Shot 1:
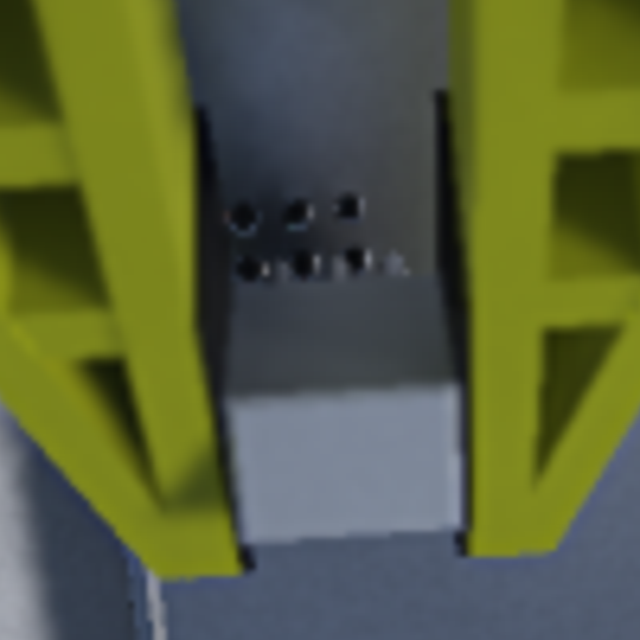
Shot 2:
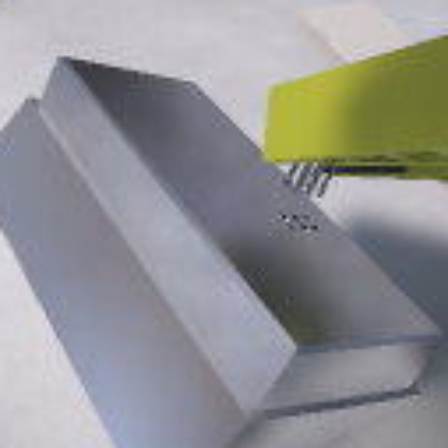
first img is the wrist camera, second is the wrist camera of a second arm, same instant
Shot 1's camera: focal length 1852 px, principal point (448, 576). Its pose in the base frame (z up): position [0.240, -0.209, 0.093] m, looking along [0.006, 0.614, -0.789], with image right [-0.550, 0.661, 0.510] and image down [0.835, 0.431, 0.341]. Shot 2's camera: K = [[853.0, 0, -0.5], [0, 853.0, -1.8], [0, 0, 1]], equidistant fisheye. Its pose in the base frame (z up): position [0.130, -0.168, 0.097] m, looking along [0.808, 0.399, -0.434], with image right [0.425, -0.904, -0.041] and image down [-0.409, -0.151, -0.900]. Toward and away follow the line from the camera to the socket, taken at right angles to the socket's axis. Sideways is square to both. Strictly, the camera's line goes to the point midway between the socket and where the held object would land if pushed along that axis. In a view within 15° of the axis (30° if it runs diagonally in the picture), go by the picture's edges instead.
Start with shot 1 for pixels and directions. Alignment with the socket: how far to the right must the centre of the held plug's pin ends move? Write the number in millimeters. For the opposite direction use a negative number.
-1.3

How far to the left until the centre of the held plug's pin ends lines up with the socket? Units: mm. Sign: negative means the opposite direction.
+1.3
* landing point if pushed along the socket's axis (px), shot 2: (287, 216)
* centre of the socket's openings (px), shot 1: (299, 239)
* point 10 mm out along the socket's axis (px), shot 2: (330, 166)
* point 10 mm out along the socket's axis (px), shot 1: (311, 298)

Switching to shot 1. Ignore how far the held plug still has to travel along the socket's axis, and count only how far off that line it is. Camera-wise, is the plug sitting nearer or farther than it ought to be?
farther

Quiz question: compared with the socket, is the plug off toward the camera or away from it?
Away from it
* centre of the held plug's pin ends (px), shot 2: (302, 190)
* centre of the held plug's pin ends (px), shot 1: (339, 293)
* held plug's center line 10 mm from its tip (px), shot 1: (342, 383)
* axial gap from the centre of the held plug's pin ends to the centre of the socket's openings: 4.8 mm

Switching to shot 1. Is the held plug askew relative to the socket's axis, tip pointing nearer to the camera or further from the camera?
nearer

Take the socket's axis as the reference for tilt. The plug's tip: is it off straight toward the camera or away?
Toward, by 5°.
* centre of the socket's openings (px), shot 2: (299, 222)
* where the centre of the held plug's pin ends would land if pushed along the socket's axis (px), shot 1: (332, 265)
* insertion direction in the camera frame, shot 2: [-0.34, 0.89, 0.29]
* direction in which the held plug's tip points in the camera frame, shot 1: [-0.06, -0.50, 0.86]

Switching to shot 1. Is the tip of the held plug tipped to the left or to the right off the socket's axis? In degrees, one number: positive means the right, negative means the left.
+4

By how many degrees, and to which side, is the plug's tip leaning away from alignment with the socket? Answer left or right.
4 degrees, right

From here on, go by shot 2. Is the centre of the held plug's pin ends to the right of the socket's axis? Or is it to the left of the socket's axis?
left

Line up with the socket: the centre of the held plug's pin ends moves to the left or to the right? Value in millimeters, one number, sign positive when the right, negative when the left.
+2.0
